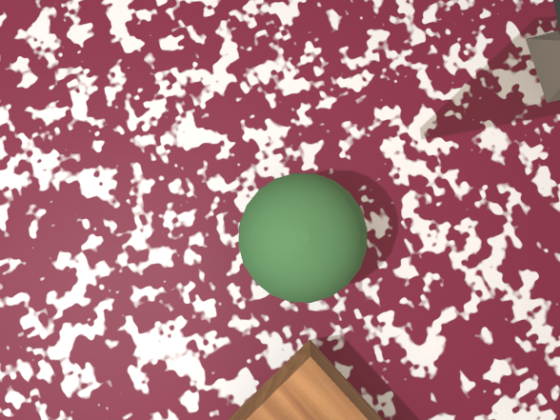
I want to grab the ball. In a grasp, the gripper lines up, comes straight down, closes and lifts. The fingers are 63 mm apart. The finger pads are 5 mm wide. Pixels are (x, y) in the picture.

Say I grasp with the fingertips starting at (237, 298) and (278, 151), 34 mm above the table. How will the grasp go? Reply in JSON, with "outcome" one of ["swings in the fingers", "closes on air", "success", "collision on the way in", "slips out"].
{"outcome": "slips out"}
